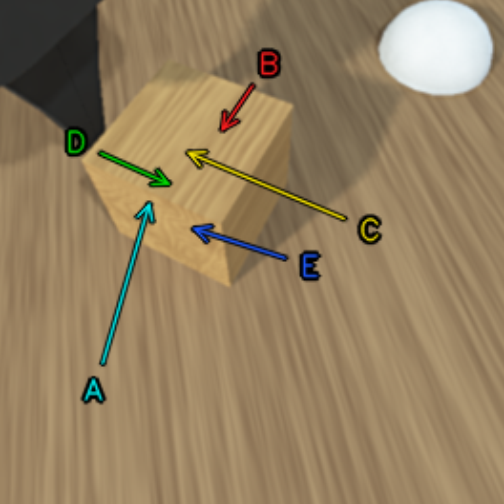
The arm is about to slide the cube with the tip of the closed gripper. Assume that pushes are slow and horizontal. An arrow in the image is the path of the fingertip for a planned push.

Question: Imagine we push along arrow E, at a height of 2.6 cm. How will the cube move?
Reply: It slides, and turns clockwise by about 15° (seen from above).
